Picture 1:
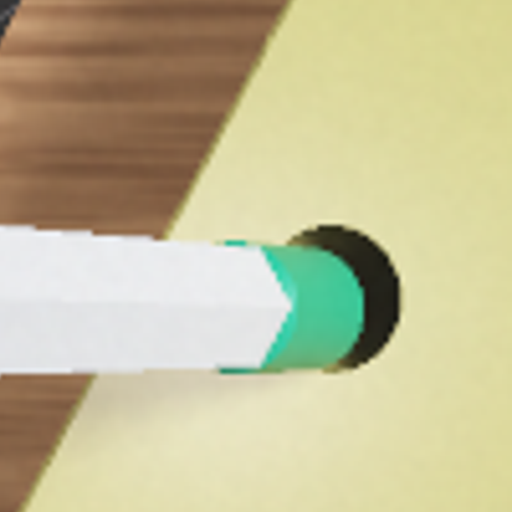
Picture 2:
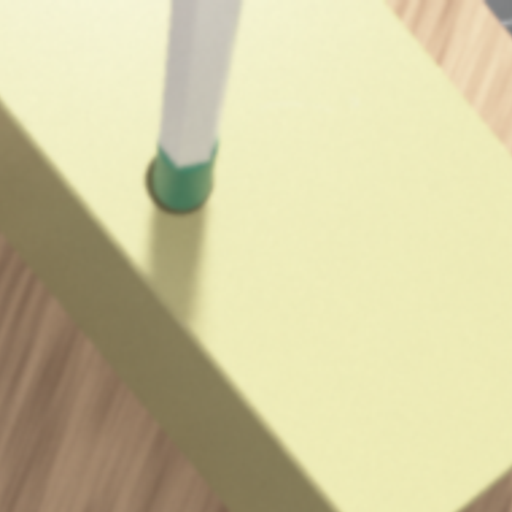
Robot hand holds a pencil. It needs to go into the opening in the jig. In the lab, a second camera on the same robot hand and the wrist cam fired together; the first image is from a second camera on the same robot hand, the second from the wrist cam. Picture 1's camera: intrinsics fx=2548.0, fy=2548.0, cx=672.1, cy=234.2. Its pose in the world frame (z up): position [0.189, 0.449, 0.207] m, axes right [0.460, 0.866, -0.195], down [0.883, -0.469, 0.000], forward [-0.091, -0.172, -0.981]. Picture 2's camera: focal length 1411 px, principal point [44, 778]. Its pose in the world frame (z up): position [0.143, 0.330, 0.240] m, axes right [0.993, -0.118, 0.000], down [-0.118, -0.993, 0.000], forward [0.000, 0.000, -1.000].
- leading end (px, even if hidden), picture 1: [310, 309]
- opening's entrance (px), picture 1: [331, 299]
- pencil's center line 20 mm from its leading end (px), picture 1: [176, 306]
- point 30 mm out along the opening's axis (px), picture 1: [128, 314]
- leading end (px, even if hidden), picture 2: [182, 183]
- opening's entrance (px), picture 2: [179, 180]
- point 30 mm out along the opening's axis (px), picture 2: [206, 59]
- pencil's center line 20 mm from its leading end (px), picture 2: [192, 108]
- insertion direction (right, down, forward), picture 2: [0.00, 0.00, 1.00]
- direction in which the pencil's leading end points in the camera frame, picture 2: [0.04, 0.00, 1.00]
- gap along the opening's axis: 1.3 mm
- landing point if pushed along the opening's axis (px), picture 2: [181, 188]
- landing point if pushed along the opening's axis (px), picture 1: [317, 308]
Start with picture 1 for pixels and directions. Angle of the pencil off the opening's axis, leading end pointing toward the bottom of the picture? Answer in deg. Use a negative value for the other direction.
2
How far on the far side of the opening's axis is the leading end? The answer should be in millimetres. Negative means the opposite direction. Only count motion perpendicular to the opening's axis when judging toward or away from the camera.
0.9
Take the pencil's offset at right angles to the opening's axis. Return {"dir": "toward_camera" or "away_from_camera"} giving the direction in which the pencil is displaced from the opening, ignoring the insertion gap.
{"dir": "away_from_camera"}
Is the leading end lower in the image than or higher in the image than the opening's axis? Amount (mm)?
0.5 mm lower
